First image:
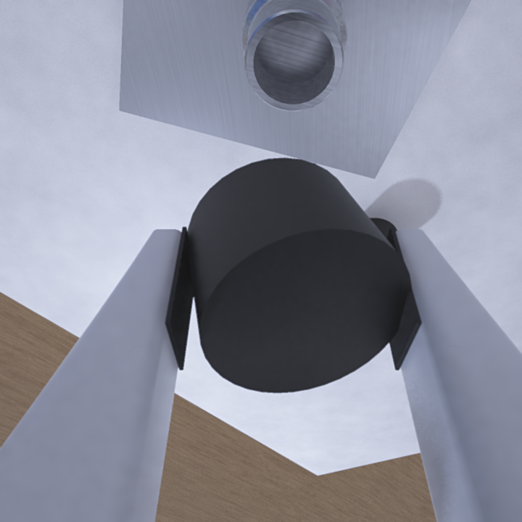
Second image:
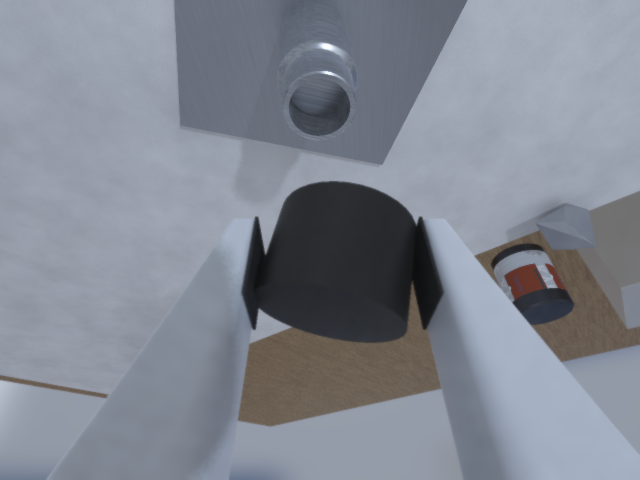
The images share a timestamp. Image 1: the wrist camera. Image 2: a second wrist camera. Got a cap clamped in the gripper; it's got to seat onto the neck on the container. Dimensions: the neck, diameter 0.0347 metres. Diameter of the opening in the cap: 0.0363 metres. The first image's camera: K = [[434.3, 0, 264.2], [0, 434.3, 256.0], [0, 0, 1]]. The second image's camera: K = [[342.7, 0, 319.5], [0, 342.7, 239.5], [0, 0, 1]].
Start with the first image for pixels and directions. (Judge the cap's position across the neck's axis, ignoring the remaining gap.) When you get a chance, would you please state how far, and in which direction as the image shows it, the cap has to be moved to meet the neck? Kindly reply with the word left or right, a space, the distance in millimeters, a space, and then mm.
right 4.7 mm
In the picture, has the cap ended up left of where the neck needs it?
Yes
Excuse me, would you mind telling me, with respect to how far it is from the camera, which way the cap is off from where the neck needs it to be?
Too far from the camera
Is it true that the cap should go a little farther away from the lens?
No
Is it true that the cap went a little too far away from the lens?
Yes
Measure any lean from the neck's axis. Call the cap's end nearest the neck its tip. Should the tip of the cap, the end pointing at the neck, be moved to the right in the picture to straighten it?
Yes
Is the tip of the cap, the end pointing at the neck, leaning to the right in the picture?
No
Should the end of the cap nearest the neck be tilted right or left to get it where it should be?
right
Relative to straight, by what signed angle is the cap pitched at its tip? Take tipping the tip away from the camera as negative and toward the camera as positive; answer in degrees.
-8°
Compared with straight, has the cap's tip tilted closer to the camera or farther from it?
Farther from the camera.
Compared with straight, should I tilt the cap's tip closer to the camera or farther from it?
Closer to the camera.
